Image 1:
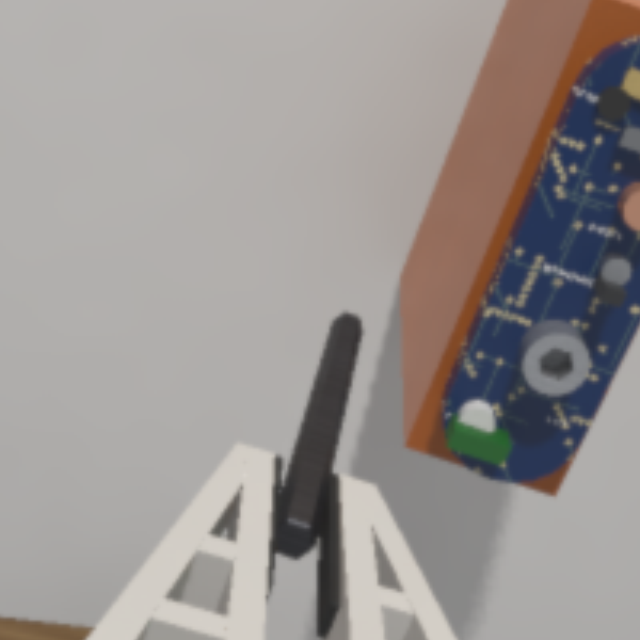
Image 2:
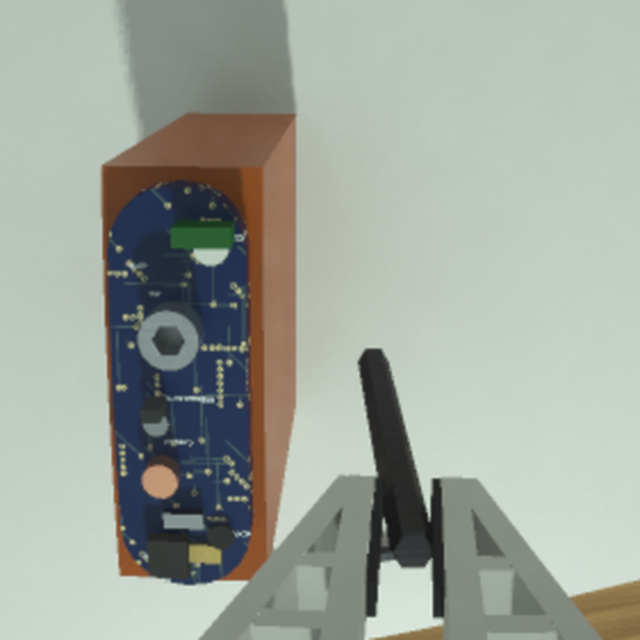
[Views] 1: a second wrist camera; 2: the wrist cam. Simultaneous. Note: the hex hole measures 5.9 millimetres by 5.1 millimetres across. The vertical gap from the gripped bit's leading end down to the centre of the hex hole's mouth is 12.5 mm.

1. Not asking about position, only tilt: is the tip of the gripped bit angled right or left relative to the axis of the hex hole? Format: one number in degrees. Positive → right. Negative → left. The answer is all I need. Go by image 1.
+3
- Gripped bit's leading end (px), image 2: (373,360)
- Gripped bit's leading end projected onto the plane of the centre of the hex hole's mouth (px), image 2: (372,339)
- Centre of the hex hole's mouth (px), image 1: (556,365)
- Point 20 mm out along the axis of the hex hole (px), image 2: (147,376)
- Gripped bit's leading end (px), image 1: (347,326)
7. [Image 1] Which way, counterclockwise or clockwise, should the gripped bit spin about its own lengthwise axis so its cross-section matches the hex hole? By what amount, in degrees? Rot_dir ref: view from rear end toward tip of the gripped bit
0°
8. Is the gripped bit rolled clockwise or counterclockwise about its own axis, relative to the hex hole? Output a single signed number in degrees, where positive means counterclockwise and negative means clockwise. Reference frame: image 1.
0
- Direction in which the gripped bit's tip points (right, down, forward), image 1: [0.14, -0.42, 0.90]
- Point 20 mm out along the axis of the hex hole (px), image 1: (573,413)
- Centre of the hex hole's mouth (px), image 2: (168,341)
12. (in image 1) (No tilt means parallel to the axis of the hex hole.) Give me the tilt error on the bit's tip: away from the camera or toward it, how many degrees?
Away from the camera, 2°
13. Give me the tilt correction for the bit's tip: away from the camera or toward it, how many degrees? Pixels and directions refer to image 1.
Toward the camera, 2°
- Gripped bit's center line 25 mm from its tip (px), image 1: (332,384)
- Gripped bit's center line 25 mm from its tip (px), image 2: (384,412)
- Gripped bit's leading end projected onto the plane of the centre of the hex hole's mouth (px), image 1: (350,300)
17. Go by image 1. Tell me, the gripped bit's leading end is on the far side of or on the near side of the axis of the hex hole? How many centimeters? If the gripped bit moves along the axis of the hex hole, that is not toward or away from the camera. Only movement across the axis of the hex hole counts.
1.65 cm to the near side
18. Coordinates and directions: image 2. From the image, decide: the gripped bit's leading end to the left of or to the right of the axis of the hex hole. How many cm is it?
3.38 cm right
